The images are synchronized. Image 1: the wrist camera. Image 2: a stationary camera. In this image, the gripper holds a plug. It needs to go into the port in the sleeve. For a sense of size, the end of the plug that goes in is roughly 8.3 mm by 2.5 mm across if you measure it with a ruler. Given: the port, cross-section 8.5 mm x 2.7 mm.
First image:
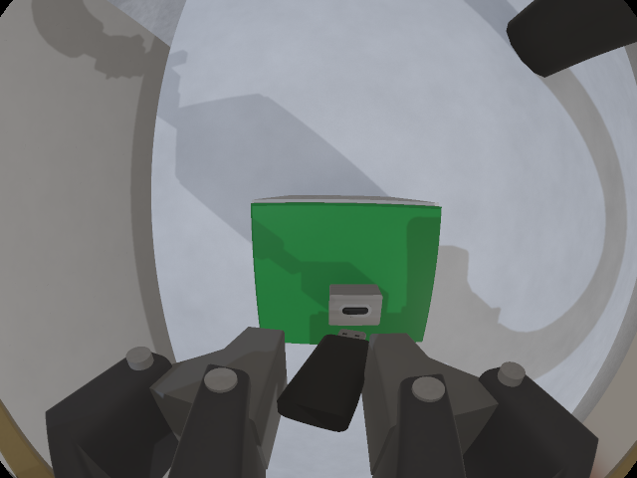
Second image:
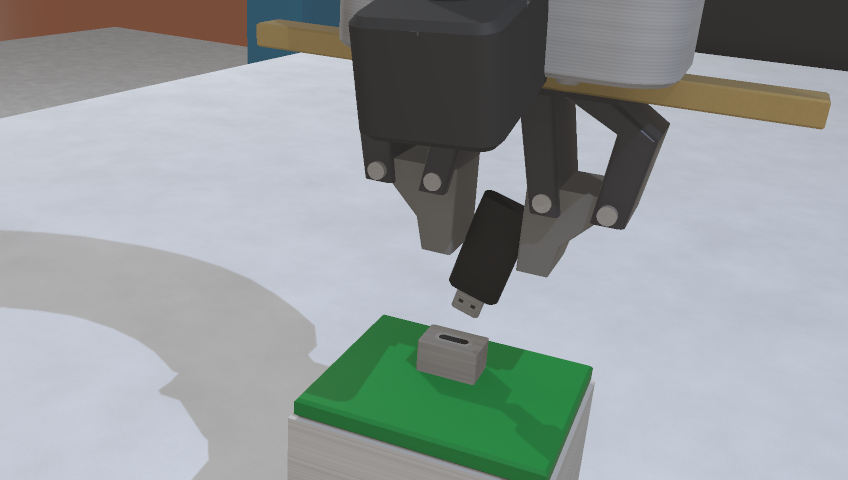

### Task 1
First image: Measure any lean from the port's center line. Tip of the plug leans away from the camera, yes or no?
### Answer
Yes

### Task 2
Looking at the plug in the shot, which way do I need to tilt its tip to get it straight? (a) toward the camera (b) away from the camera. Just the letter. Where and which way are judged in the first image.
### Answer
a

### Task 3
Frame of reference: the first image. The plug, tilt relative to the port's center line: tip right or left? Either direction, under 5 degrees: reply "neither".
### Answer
right

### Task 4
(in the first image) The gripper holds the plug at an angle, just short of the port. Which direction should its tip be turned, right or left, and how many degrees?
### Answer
Left, 15 degrees

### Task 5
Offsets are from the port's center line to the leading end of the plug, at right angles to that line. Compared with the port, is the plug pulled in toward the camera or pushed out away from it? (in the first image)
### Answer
Pushed out

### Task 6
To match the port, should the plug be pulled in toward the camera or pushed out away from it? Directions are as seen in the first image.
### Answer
Pulled in
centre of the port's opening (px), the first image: (355, 310)
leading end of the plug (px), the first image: (353, 333)
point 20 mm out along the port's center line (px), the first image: (361, 347)
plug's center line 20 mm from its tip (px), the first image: (334, 370)
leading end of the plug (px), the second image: (464, 310)
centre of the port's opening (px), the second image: (453, 339)
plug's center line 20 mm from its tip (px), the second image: (488, 253)
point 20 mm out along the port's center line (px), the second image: (460, 273)
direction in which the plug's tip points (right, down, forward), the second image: [-0.29, 0.79, 0.54]
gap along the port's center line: 7.3 mm
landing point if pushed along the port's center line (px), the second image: (462, 334)
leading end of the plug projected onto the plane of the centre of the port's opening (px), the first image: (351, 321)

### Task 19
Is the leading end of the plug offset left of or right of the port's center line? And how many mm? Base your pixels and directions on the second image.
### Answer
2.2 mm right

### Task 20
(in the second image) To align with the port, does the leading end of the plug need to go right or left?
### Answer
left
